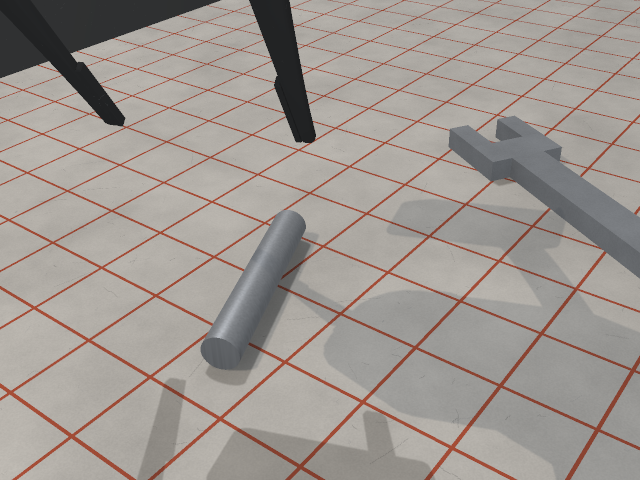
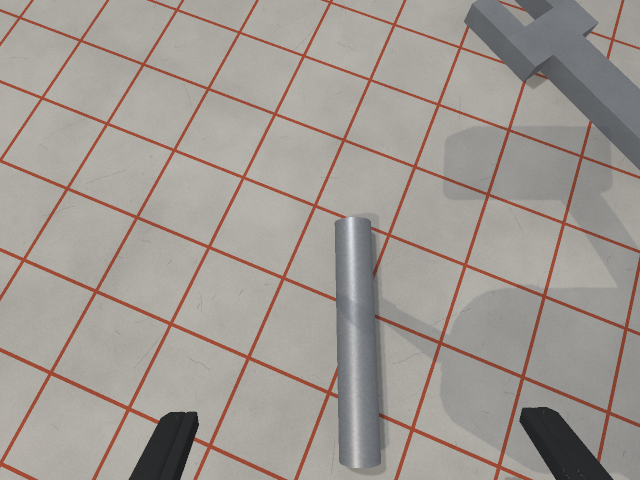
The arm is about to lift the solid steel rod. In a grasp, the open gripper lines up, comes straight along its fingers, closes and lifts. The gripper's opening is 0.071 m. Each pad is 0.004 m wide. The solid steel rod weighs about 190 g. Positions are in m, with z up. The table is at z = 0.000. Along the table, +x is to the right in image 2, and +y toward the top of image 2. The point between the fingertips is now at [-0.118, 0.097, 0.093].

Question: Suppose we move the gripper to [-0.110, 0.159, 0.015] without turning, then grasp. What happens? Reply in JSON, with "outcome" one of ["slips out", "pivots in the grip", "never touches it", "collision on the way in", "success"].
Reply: {"outcome": "slips out"}

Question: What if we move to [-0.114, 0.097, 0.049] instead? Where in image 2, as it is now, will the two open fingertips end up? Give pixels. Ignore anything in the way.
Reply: [248, 391] and [463, 388]

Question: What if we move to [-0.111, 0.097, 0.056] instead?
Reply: [255, 393] and [481, 391]

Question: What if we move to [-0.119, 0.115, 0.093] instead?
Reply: [202, 331] and [507, 328]

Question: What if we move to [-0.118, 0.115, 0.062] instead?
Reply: [232, 332] and [460, 330]

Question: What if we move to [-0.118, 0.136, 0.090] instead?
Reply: [214, 248] and [493, 246]

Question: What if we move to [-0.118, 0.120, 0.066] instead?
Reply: [230, 317] and [464, 315]

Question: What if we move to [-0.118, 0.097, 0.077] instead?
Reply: [217, 404] and [487, 401]

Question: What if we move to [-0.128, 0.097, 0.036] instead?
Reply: [216, 386] and [412, 384]
